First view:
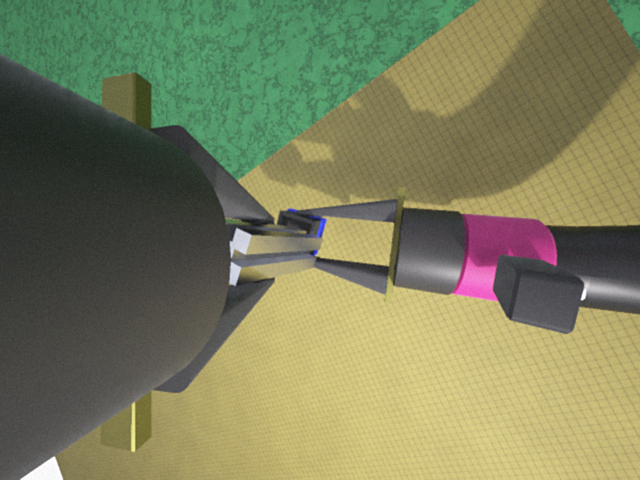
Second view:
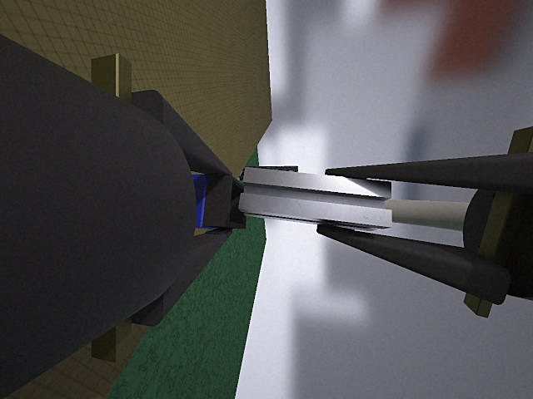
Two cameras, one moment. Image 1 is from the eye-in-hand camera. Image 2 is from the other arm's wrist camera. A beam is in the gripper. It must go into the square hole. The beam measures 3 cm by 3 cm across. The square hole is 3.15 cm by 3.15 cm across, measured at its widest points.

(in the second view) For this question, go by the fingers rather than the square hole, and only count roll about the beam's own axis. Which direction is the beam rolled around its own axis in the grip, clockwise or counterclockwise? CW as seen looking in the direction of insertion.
Clockwise

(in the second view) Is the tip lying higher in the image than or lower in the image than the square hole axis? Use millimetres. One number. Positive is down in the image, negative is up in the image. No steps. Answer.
-9.2

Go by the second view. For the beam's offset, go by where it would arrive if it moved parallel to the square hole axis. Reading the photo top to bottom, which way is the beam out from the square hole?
Toward the top

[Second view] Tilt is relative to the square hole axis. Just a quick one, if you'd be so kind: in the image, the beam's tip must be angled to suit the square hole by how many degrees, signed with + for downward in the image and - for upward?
+7°

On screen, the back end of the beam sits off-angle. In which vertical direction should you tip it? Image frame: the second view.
Up

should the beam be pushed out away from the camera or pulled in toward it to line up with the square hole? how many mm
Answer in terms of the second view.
pushed out away from the camera, 18.2 mm

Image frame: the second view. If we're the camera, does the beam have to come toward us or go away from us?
away from us

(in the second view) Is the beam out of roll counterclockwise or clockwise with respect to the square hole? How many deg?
3° clockwise

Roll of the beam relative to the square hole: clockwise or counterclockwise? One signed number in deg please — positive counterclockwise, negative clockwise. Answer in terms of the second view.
-3

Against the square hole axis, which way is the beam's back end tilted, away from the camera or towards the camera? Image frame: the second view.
Away

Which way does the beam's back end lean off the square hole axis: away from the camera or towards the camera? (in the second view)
Away

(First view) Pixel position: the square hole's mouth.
[292, 234]

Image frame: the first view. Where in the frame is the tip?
[304, 247]

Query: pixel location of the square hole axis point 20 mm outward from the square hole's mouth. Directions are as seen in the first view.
[284, 236]

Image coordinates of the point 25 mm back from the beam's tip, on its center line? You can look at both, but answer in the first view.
[291, 248]

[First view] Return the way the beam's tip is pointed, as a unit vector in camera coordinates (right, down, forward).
[0.41, 0.01, 0.91]

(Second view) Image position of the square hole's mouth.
[239, 204]

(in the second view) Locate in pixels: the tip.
[245, 193]

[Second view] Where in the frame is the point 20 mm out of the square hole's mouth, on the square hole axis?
[261, 204]

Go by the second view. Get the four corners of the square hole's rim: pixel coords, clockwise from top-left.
[233, 181], [246, 191], [244, 224], [230, 221]

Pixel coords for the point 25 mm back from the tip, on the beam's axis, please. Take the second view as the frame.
[278, 196]

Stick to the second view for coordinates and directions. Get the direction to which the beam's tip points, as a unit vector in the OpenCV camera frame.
[-0.99, -0.11, 0.09]

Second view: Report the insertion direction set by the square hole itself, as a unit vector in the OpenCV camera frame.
[-0.97, 0.00, 0.24]

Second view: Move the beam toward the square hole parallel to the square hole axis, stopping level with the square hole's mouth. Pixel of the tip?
[230, 193]

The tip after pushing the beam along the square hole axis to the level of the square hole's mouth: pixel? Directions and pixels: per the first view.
[308, 245]

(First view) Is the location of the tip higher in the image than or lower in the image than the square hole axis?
Lower

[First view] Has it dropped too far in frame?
Yes

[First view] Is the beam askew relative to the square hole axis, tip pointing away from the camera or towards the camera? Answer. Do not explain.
Towards

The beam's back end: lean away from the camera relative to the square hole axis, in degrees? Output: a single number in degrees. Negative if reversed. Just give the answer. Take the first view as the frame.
5
